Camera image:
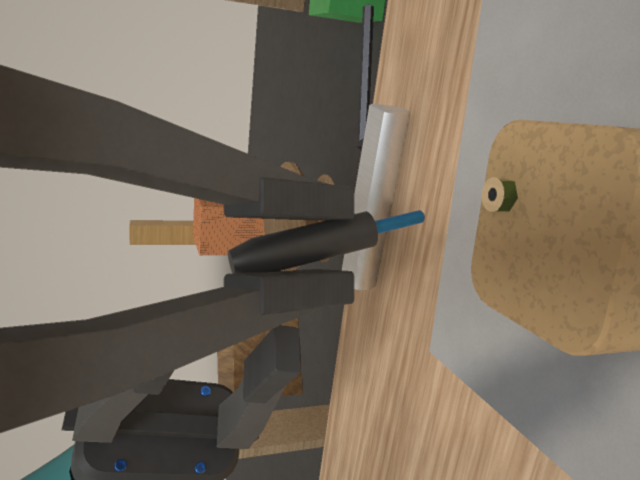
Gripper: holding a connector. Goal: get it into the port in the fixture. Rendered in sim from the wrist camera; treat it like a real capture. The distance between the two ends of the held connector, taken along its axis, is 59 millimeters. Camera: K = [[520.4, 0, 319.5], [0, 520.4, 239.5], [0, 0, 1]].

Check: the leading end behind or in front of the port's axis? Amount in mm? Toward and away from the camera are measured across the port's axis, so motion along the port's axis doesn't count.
behind, 10 mm
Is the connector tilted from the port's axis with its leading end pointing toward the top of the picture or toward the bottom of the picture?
up
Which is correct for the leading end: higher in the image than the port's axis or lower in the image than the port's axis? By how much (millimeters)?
lower, 7 mm
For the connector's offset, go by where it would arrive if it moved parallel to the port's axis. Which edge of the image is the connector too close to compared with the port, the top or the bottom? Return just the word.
bottom
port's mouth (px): [492, 194]
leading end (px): [422, 216]
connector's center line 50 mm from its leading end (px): [264, 254]
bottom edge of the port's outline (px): [492, 201]
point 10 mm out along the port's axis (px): [463, 193]
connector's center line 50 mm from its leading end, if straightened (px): [260, 213]
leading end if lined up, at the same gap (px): [440, 192]
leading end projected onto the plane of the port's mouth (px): [471, 216]
